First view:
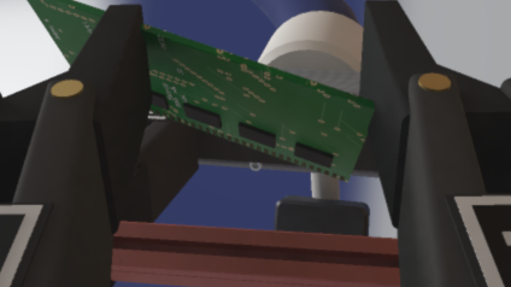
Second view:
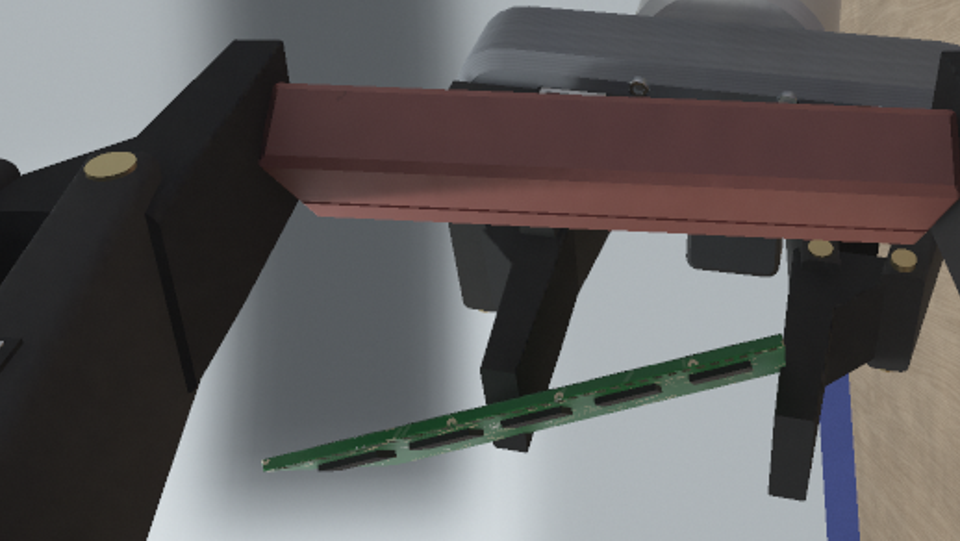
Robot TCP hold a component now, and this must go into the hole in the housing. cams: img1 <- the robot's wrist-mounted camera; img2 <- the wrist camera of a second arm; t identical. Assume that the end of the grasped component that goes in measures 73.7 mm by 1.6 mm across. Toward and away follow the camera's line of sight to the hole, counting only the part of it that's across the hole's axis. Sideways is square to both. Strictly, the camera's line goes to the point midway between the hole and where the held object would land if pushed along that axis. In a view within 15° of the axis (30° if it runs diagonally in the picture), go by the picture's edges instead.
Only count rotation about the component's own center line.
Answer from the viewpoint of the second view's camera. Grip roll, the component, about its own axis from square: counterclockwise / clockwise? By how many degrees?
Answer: Counterclockwise, 21°
